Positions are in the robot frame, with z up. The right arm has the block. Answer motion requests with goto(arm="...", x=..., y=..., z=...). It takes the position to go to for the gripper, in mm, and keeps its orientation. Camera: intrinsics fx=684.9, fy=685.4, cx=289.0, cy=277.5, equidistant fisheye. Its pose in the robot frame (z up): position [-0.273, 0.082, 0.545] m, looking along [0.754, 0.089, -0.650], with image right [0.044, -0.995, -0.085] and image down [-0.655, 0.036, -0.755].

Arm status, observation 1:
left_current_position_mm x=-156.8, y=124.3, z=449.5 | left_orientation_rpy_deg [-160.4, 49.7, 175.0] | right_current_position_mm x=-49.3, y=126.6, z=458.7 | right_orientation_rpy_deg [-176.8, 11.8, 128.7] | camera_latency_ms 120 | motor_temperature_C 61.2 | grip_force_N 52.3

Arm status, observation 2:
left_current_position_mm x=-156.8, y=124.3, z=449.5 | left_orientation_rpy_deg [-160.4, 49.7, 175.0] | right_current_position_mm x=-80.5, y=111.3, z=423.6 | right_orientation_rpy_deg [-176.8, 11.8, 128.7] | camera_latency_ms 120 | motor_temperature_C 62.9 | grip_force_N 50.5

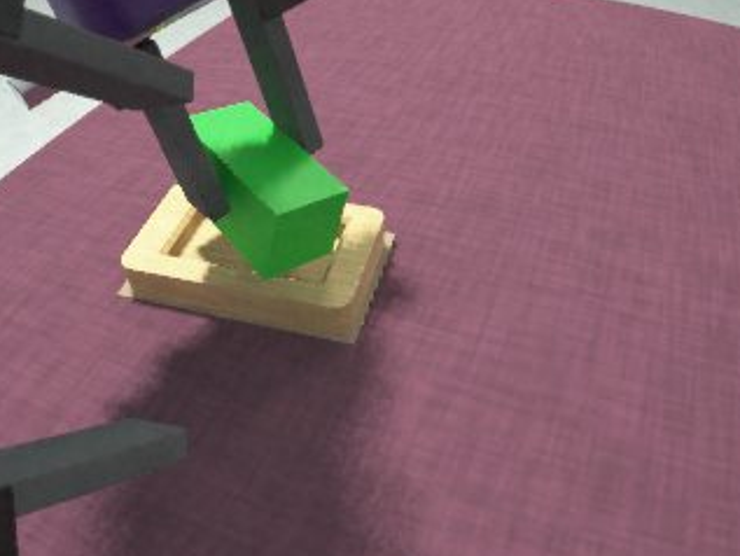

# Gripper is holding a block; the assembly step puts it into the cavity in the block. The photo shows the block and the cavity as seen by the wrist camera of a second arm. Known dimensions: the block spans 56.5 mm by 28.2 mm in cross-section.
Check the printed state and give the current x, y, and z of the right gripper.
x=-80.5, y=111.3, z=423.6
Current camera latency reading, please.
120 ms
